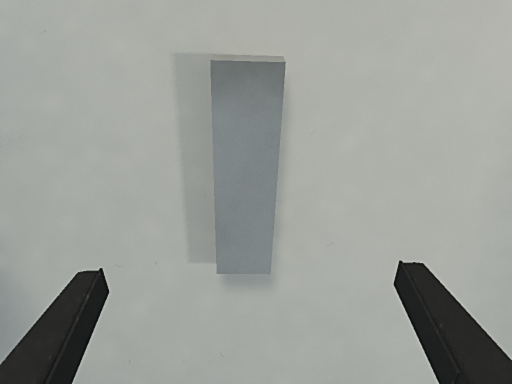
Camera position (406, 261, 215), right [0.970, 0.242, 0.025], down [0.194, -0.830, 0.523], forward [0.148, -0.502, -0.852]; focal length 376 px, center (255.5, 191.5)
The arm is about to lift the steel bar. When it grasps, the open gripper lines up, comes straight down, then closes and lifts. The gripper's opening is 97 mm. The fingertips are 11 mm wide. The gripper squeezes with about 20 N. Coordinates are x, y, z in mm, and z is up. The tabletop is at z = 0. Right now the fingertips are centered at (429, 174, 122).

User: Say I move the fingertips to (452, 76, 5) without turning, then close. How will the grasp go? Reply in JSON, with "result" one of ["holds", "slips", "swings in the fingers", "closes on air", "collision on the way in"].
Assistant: {"result": "swings in the fingers"}

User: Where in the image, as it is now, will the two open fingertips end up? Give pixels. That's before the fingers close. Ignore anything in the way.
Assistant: (181, 265) and (312, 261)

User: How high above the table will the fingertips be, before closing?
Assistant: 5 mm
